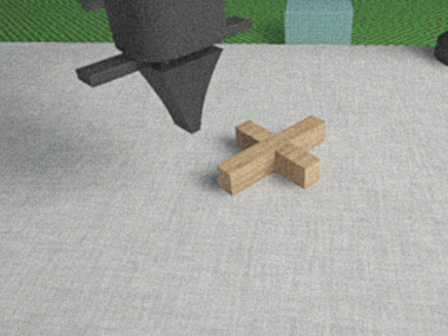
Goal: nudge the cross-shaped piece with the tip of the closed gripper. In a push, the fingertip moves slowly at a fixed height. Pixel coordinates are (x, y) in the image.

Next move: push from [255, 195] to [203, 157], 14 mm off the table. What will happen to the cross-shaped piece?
It slides, and turns clockwise by about 40° (seen from above).
